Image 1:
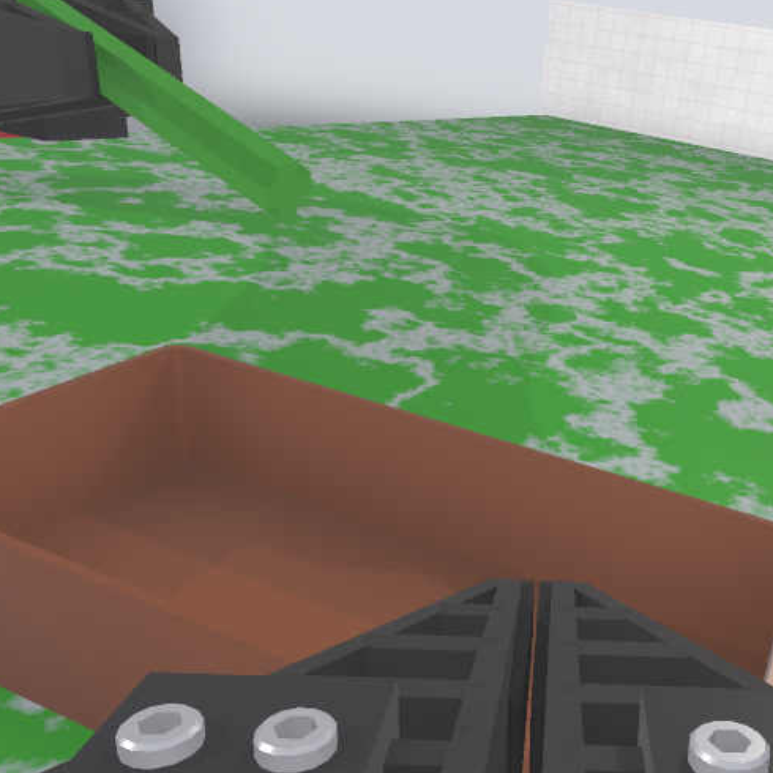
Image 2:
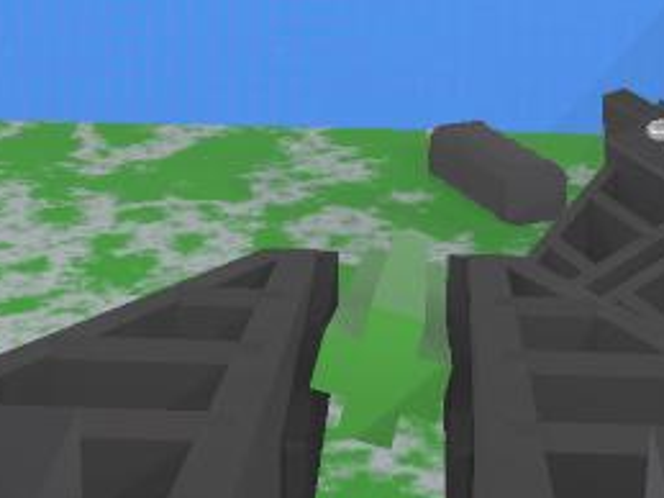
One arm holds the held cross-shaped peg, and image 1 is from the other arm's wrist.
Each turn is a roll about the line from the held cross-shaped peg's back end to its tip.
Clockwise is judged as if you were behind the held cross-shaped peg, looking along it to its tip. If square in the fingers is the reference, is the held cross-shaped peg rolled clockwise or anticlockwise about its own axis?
clockwise
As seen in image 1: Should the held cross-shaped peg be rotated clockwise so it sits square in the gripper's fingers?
yes
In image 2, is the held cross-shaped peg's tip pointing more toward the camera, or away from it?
away
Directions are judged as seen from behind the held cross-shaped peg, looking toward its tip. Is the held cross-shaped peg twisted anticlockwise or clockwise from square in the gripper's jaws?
clockwise
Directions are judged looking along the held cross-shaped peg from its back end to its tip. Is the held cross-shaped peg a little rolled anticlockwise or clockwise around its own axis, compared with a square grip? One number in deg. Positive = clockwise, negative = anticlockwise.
13
